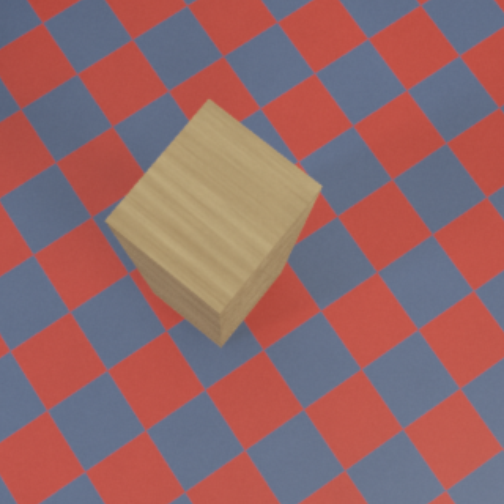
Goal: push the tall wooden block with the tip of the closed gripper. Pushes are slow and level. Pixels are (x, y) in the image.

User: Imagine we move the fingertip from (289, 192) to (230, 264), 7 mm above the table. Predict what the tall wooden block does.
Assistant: It slides along with almost no turn.
